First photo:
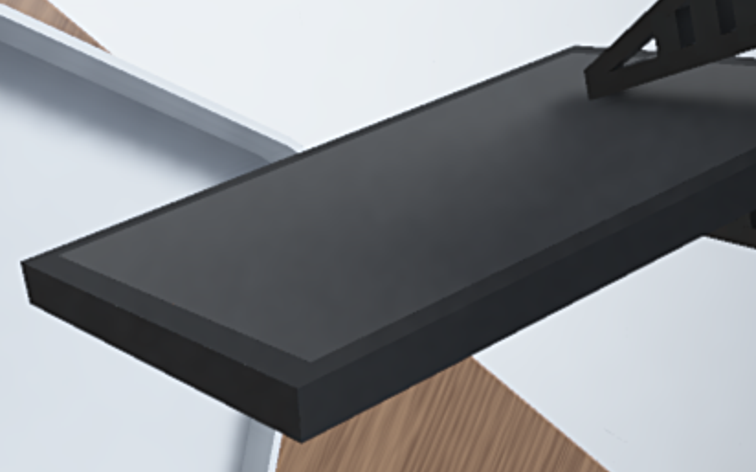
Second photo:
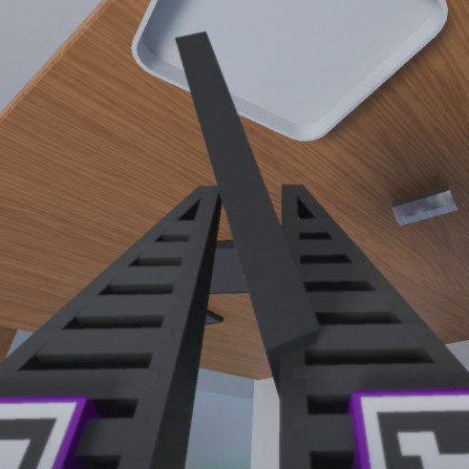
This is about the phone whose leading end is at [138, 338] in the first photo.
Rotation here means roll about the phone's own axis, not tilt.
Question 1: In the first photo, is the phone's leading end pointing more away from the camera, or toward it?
Toward

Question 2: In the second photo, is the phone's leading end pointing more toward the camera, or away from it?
Away

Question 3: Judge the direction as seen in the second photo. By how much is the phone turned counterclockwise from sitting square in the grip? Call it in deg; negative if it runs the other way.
20

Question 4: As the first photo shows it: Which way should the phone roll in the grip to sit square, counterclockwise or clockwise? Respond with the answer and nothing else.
Counterclockwise

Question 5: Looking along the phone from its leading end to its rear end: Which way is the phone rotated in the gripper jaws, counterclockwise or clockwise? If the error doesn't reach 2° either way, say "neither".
Clockwise
